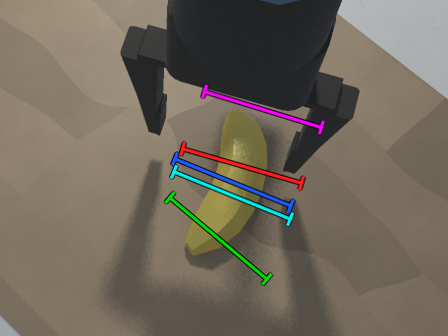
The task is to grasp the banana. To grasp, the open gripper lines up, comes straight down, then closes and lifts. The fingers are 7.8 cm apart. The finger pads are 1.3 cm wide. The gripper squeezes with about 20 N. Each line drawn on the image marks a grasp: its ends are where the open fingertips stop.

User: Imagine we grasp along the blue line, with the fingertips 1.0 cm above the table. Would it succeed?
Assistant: Yes.
